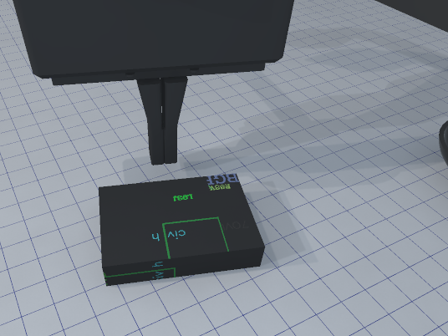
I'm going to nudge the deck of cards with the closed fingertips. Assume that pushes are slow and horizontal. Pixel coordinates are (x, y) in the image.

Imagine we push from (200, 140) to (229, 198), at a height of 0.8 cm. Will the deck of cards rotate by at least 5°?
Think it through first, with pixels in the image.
In the image, it goes mostly down.
The center of mass is at (176, 225).
The push's line passes right of the center of mass.
Pushing down, right of the center of mass, turns it clockwise.
Answer: Yes
